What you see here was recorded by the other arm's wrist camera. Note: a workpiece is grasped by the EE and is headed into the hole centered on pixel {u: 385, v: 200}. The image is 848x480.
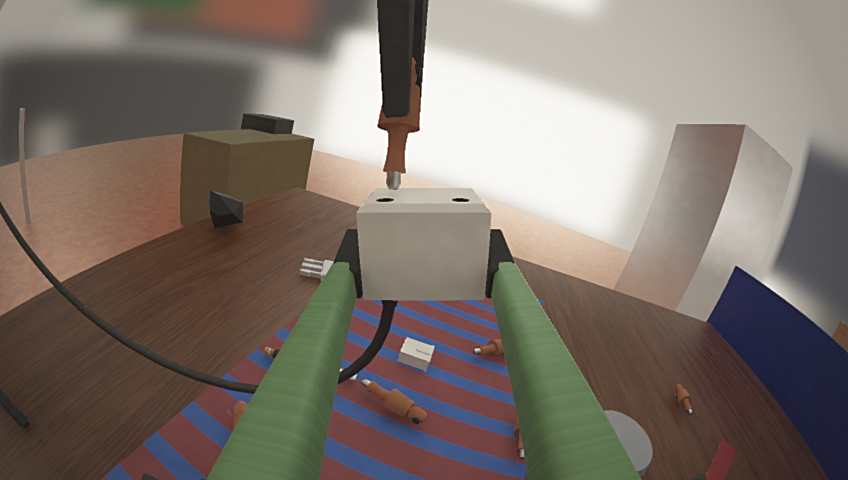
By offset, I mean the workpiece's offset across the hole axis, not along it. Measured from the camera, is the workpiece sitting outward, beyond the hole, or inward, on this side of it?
Outward
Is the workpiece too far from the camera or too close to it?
Too far from the camera, by 9.6 mm.
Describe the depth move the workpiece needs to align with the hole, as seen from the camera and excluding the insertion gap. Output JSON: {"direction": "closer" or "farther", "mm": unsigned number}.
{"direction": "closer", "mm": 9.6}
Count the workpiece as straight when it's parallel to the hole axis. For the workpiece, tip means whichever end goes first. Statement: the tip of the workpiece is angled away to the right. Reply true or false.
false
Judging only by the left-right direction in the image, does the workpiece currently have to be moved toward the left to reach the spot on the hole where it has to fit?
Yes
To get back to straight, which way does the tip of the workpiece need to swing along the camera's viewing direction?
Away from the camera
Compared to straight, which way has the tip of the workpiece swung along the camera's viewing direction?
Toward the camera
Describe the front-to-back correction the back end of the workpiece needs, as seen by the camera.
Leaning toward the camera
